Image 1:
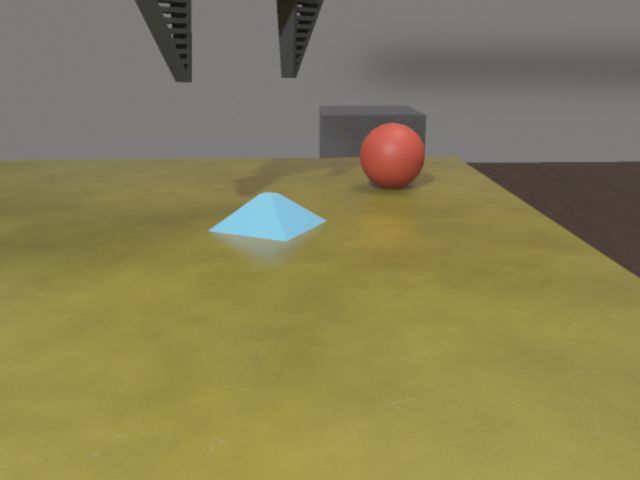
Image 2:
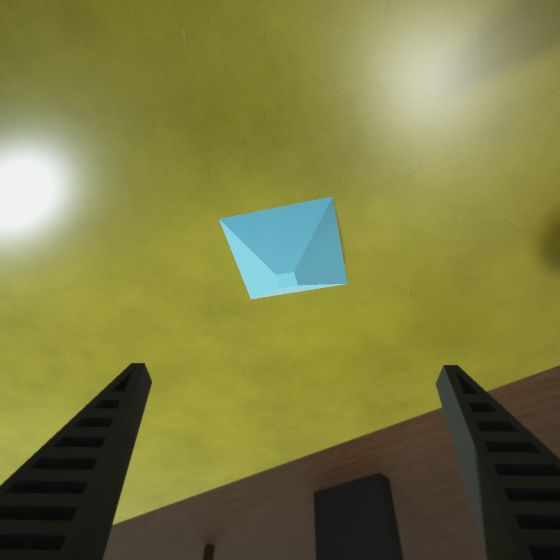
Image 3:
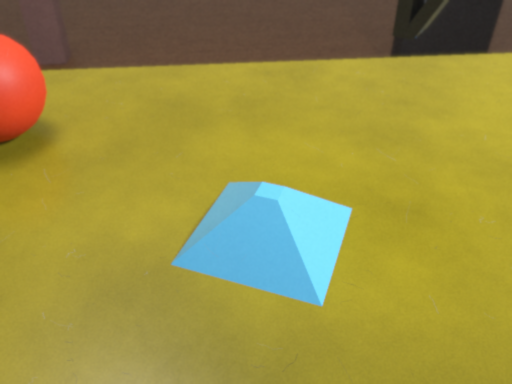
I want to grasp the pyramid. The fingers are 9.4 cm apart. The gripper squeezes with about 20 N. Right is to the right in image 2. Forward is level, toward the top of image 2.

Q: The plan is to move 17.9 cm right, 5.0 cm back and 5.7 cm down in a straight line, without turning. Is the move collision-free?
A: Yes.
